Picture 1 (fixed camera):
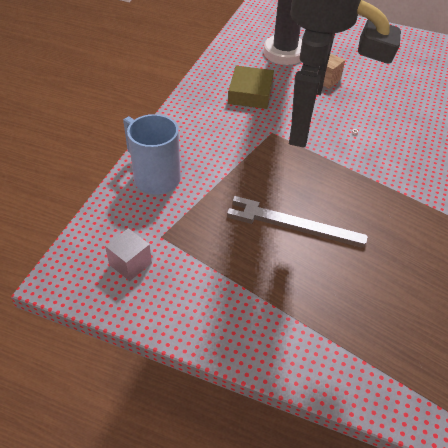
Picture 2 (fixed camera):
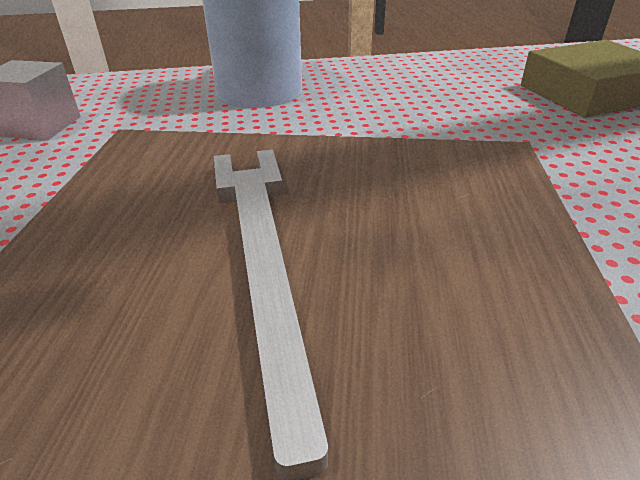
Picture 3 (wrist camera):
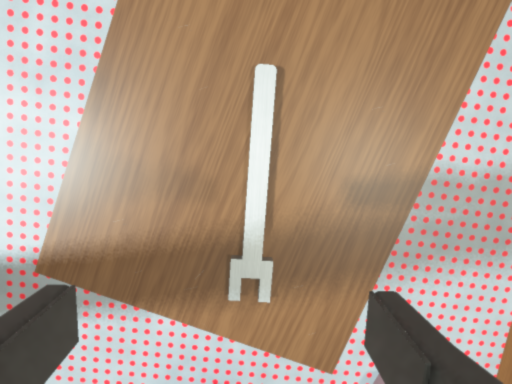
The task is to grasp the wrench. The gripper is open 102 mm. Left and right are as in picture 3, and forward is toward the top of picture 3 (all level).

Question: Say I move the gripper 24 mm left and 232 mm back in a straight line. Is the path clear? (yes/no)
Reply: yes
